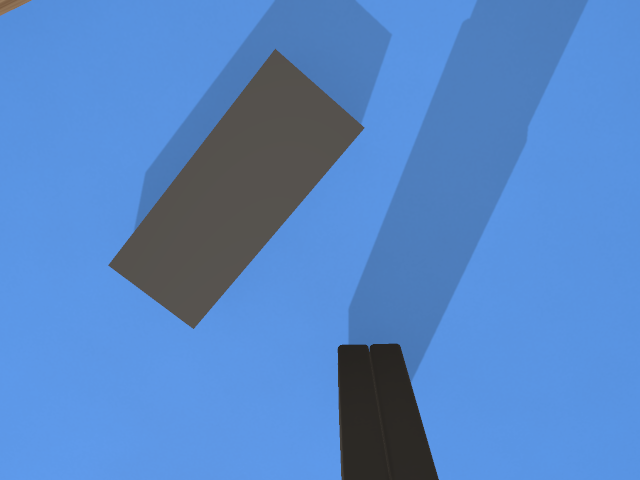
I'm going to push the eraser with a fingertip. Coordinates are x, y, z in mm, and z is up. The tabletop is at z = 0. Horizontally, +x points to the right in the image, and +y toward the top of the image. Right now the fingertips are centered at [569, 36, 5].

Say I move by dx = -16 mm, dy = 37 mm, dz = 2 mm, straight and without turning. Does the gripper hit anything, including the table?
Yes

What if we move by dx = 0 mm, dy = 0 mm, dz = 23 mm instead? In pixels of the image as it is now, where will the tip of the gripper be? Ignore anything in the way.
[378, 445]
